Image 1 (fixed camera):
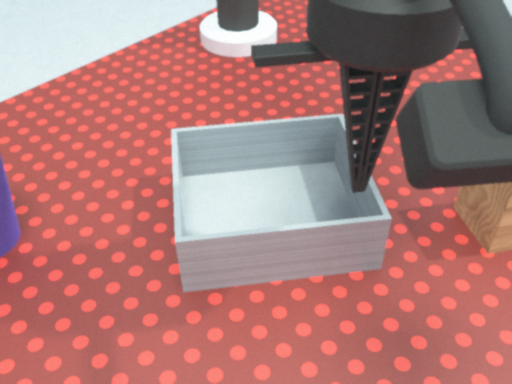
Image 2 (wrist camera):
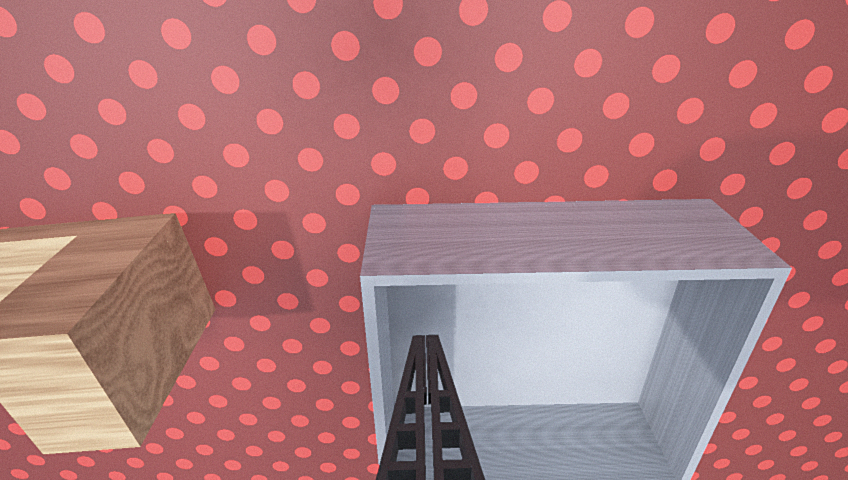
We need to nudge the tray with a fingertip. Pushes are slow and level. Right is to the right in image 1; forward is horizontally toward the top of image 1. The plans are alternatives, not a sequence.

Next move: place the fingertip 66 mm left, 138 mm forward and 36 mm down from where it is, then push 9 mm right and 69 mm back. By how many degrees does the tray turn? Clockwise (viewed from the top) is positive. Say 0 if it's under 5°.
0

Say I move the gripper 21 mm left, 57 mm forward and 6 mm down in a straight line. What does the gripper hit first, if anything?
Nothing

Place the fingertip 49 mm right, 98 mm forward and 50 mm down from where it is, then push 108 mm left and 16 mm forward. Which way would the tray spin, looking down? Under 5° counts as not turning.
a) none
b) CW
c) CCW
c

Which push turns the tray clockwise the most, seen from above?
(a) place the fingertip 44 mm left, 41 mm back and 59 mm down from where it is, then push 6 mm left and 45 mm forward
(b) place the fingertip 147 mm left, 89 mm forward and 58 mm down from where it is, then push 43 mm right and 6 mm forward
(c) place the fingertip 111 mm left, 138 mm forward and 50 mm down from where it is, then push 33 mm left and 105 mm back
(b)

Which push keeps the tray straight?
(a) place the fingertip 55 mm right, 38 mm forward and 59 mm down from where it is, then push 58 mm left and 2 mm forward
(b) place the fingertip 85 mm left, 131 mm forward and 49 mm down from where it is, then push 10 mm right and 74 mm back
(a)

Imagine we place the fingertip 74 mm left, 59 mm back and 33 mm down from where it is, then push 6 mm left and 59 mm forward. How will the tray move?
It slides, and turns clockwise by about 5° (seen from above).

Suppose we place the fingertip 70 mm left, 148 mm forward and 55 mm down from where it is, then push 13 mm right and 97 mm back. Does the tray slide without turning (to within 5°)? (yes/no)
yes

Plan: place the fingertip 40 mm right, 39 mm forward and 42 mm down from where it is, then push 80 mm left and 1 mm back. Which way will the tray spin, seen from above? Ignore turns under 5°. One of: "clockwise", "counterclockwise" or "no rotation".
no rotation

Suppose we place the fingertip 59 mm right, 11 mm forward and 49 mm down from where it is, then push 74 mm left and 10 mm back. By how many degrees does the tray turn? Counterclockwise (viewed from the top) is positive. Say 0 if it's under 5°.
-17

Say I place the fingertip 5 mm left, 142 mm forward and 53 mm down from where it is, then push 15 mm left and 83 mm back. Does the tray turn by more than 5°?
Yes

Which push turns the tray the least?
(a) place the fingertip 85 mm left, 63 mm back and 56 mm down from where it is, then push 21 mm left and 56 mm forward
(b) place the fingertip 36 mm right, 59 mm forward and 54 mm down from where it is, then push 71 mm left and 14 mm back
(b)

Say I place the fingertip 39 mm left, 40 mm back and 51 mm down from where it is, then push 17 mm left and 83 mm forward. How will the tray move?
It slides along with almost no turn.
